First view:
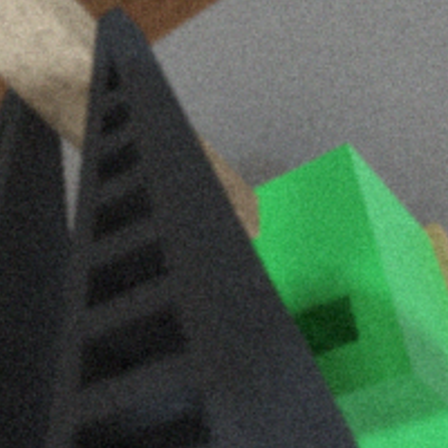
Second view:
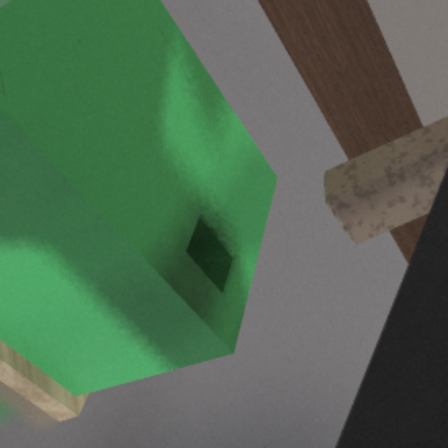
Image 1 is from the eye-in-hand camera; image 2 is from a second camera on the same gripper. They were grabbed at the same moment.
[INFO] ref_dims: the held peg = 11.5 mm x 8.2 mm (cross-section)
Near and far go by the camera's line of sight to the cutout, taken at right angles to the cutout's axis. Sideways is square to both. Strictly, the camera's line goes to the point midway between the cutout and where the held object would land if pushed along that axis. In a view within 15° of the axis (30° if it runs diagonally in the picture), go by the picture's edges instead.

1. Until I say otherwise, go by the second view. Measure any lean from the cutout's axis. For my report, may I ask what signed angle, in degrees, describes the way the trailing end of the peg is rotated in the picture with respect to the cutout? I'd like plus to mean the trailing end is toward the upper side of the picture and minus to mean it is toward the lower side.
+7°

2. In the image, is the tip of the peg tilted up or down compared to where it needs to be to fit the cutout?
down

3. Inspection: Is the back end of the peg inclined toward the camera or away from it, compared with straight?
The back end is inclined 5° away from the camera.

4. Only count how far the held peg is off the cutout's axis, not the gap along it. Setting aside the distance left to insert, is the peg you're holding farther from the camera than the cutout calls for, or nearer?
Farther

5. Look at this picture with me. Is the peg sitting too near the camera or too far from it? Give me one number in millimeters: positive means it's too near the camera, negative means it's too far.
-2 mm

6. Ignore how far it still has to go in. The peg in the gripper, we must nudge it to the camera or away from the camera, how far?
To the camera, 2 mm.

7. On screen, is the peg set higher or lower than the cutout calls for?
higher

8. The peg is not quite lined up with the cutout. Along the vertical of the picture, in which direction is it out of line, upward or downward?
Upward
